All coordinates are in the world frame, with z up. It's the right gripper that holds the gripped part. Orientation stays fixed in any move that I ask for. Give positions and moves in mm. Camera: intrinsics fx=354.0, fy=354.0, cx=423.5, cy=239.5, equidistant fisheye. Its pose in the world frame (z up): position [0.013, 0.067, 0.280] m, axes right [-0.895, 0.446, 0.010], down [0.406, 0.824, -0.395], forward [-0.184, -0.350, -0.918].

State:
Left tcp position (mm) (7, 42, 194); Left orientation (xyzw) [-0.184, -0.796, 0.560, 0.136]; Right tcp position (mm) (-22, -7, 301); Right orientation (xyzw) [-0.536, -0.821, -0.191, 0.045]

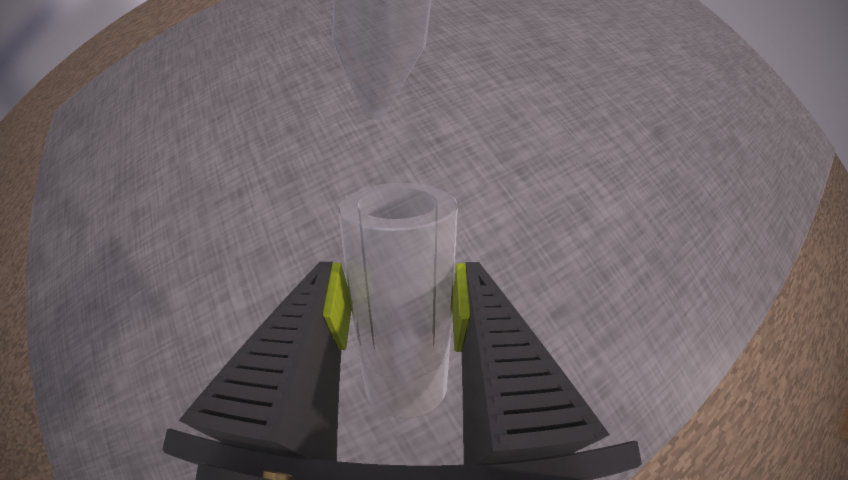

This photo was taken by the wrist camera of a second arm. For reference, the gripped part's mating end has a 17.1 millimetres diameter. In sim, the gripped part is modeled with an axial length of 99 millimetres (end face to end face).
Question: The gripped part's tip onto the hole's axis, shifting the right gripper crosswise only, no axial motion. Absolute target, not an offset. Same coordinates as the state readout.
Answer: (-27, -9, 298)

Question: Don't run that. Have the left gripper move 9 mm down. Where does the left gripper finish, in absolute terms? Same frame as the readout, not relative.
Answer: (7, 42, 185)

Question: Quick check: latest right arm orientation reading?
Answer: [-0.536, -0.821, -0.191, 0.045]
